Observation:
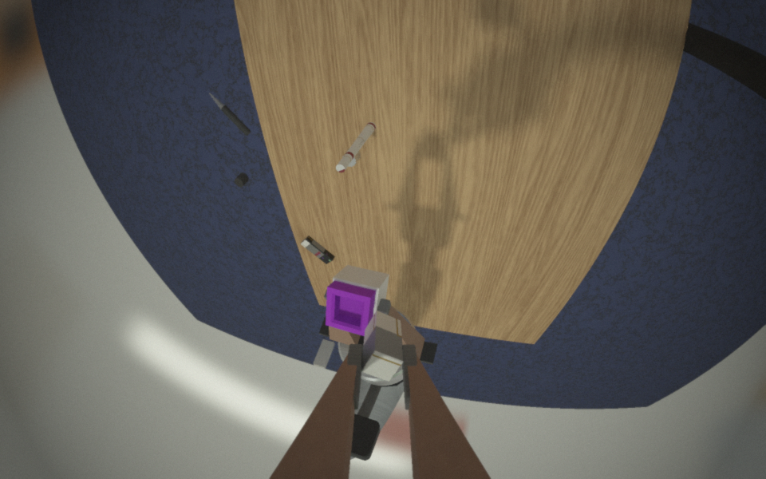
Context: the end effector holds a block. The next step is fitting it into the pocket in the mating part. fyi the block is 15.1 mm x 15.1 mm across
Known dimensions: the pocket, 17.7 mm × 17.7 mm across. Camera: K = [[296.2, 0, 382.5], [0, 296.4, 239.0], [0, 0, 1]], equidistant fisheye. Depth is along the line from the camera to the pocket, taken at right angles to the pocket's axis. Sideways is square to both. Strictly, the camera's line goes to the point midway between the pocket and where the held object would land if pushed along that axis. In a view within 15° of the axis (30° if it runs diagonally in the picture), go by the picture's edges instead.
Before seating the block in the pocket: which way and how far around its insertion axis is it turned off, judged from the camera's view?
clockwise 20.4°
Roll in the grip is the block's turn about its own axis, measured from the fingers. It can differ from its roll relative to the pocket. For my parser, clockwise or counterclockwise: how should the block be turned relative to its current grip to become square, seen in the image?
counterclockwise
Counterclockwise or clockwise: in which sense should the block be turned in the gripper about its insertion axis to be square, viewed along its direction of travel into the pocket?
Counterclockwise
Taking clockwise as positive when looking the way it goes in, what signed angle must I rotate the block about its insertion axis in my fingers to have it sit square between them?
-26.4°
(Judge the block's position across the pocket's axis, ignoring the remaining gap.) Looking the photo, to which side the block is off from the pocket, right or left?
Right
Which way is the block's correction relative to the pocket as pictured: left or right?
Left
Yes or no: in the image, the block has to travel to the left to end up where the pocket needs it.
Yes
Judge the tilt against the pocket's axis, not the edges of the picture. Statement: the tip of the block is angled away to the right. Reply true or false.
false
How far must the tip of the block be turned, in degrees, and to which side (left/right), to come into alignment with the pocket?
14.8 degrees, right
